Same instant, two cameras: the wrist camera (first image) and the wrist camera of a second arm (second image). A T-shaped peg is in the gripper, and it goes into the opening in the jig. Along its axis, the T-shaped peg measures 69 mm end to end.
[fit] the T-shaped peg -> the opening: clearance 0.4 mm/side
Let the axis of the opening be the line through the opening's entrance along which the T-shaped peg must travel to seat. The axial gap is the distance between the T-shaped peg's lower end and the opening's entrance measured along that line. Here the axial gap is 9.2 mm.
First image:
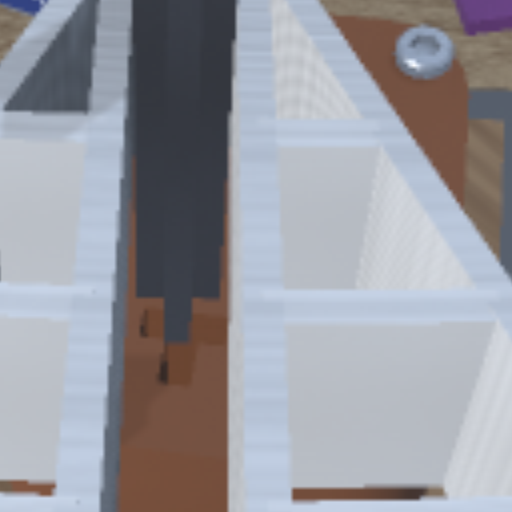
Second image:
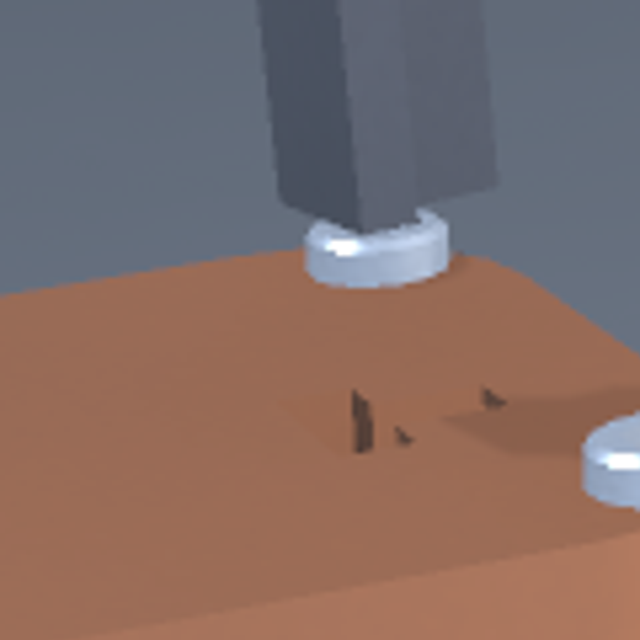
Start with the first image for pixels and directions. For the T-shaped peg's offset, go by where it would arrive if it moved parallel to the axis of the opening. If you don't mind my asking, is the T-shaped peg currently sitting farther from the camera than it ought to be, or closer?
closer
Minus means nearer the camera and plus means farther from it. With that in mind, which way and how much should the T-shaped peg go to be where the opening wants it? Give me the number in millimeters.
+0.8 mm
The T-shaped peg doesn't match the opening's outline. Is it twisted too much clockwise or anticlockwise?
anticlockwise
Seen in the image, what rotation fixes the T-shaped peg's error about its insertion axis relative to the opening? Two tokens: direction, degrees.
clockwise 8.1
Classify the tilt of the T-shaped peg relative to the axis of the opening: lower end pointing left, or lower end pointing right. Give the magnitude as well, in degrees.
left, 2.0 degrees
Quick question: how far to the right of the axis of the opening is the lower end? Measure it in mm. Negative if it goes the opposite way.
-0.1
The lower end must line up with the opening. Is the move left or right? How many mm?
right, 0.1 mm
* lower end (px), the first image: (177, 308)
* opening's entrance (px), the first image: (180, 348)
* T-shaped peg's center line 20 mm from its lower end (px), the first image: (180, 188)
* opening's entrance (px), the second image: (401, 411)
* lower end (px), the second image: (403, 200)
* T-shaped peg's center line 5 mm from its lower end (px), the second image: (391, 83)
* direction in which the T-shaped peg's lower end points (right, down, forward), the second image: [0.10, 0.88, 0.46]
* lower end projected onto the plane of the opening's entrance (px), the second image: (418, 408)
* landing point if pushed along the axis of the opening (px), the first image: (179, 354)
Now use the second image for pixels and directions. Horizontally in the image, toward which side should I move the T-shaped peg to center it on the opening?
The left.
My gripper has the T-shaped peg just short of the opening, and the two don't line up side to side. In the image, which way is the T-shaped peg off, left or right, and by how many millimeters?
Right, 0.8 mm
